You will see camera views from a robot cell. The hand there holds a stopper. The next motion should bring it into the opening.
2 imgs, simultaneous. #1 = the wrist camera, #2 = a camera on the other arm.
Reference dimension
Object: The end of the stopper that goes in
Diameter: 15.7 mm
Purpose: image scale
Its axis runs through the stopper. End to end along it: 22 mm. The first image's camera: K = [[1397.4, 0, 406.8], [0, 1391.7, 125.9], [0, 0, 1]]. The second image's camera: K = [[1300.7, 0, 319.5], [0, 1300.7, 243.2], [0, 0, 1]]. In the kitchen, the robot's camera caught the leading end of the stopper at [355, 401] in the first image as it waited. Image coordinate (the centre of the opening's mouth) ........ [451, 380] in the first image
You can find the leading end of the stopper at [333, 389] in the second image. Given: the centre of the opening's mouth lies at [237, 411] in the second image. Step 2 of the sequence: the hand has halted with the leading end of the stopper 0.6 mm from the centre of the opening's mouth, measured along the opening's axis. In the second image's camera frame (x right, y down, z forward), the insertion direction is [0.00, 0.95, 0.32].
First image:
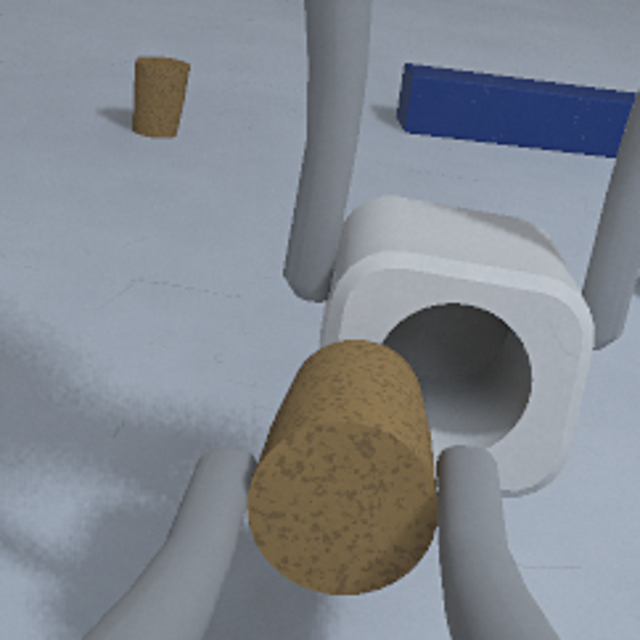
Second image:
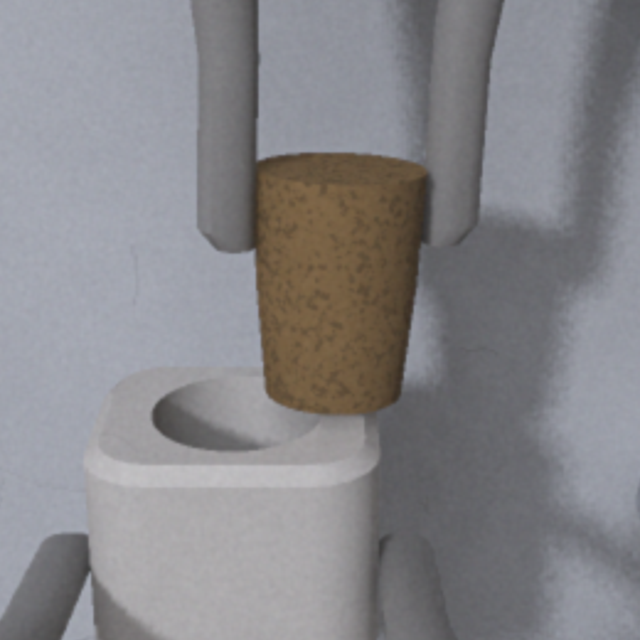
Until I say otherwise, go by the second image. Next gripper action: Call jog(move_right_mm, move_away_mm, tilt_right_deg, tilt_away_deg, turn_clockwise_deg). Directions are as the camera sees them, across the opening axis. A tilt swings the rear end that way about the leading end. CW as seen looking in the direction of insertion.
jog(-9.4, -3.4, -2, -4, 0)
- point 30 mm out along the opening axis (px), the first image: [472, 506]
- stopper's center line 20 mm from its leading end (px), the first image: [344, 496]
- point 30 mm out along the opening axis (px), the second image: [230, 107]
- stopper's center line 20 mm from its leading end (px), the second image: [339, 192]
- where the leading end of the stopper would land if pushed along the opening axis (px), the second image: [333, 395]
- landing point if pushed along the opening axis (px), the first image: [355, 398]

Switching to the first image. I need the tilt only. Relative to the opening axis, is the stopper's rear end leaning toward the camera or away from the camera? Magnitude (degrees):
away, 4 deg

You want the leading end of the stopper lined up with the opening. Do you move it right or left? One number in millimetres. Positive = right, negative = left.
9.9

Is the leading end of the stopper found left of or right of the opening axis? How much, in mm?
left, 9.9 mm
